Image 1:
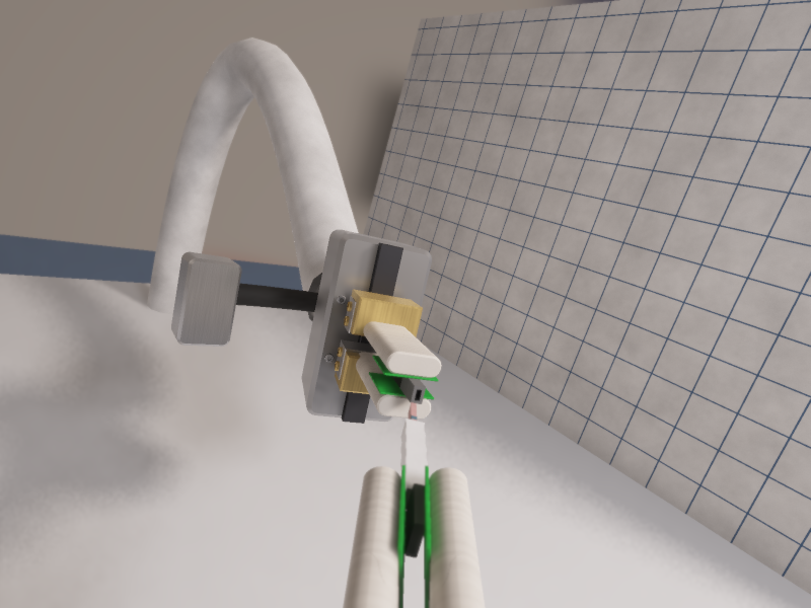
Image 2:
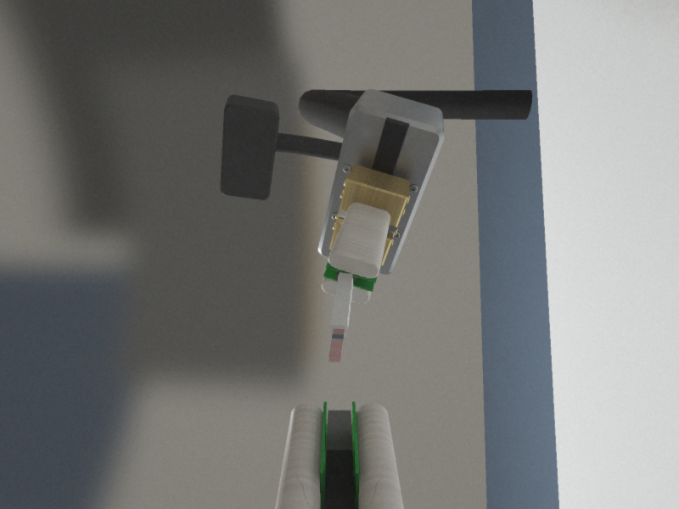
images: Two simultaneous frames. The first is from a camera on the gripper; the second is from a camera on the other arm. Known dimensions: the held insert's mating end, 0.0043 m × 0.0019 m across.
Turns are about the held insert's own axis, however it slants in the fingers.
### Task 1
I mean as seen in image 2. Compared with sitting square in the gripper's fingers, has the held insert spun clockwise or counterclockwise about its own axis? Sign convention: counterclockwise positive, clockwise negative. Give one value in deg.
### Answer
14

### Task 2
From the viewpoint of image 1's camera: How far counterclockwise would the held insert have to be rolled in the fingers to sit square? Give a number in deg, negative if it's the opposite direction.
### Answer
14

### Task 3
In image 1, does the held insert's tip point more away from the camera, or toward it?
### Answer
Away

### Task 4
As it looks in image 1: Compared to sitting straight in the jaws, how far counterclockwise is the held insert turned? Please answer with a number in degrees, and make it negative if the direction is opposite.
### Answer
-14
